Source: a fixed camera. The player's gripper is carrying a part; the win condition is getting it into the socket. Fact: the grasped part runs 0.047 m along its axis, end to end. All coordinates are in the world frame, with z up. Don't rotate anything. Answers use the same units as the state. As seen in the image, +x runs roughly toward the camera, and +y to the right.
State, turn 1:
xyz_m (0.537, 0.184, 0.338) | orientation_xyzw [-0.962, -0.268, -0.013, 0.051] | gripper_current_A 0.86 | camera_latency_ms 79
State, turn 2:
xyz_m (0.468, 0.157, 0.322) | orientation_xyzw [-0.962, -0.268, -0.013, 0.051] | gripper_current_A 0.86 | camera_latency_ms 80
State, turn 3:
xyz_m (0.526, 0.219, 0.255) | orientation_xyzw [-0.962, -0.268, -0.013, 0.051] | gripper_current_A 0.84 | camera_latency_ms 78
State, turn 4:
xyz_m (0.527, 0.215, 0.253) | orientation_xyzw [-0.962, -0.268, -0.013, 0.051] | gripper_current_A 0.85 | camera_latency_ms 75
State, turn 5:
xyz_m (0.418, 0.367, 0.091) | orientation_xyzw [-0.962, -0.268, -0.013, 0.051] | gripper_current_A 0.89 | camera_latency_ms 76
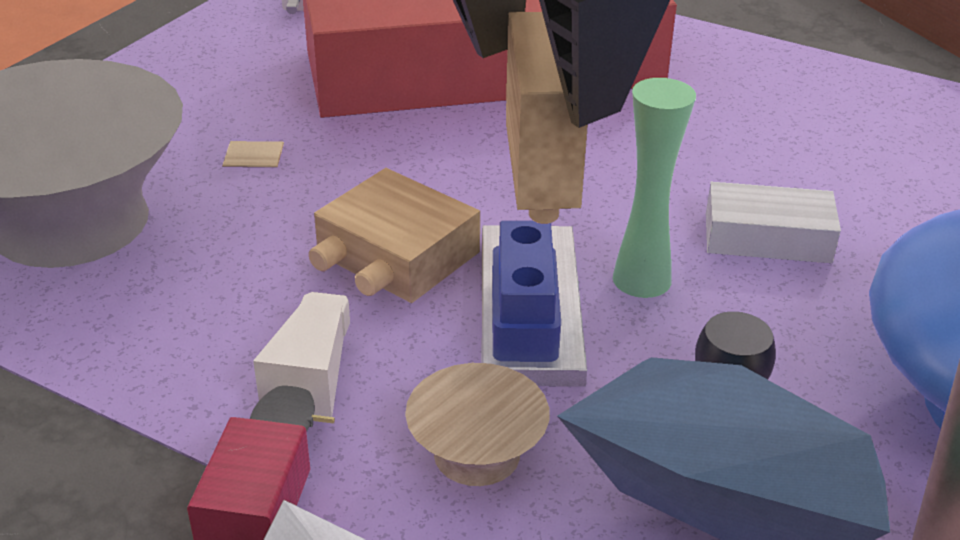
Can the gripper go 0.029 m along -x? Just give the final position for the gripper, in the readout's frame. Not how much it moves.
(0.389, 0.367, 0.091)

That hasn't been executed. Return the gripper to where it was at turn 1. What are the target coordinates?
(0.537, 0.184, 0.338)
